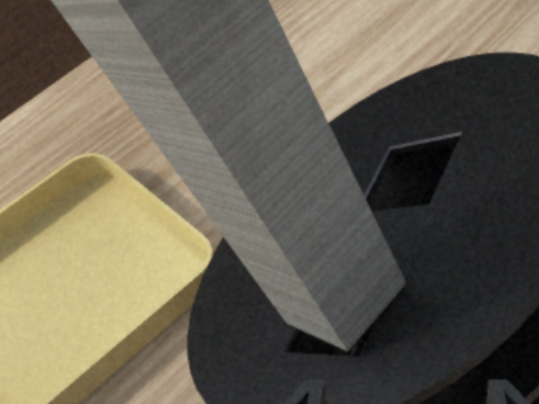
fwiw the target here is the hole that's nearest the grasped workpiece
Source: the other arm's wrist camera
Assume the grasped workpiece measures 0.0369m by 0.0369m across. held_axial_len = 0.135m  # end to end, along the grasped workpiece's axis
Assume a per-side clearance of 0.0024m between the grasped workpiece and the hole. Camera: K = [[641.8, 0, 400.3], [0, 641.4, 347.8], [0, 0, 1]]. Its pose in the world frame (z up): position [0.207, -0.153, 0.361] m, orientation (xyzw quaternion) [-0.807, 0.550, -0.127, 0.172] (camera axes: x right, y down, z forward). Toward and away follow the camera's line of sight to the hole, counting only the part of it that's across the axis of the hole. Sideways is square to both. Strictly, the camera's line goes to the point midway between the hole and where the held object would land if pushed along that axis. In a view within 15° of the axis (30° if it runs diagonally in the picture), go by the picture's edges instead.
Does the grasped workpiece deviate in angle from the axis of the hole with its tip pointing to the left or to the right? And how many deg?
10° left
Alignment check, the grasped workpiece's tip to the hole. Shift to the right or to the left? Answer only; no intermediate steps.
Left
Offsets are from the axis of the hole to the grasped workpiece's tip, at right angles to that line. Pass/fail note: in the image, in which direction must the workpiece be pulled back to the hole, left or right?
Left
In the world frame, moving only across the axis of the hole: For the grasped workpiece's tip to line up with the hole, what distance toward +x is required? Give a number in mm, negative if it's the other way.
0.7
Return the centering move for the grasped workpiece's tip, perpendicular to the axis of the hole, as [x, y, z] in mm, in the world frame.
[0.7, 6.1, -4.2]
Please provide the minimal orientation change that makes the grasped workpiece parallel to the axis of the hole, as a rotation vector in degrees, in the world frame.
[-9, -5, 4]
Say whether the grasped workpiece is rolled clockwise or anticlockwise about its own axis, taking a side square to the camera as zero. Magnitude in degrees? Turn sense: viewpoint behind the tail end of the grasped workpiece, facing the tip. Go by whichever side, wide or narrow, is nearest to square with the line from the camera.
26° anticlockwise
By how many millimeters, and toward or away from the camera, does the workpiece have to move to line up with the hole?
6.7 mm away from the camera.
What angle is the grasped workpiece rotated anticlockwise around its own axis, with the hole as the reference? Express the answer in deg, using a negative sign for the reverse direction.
-13
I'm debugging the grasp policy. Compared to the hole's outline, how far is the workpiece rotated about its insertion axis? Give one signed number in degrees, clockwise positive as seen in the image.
13°
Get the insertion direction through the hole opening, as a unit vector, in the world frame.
[0.00, -0.57, -0.82]
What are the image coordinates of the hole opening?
(340, 310)
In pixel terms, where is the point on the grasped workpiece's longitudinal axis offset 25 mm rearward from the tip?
(318, 259)
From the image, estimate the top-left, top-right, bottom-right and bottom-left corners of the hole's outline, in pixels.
(326, 272), (398, 268), (358, 355), (285, 350)
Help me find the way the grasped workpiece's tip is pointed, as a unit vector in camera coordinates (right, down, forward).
[0.34, 0.61, 0.71]
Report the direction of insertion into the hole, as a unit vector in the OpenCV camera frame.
[0.52, 0.54, 0.67]
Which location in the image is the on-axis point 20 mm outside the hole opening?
(311, 280)
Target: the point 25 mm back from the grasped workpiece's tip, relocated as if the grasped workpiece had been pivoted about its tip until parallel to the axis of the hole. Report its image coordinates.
(306, 264)
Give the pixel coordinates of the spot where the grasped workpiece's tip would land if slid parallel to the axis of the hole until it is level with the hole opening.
(353, 311)
